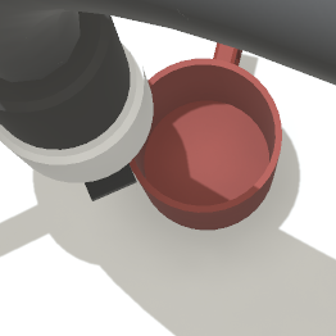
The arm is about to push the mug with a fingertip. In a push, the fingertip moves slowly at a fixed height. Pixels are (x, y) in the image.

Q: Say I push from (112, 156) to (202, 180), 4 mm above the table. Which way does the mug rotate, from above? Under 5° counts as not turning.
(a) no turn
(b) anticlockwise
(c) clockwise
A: b
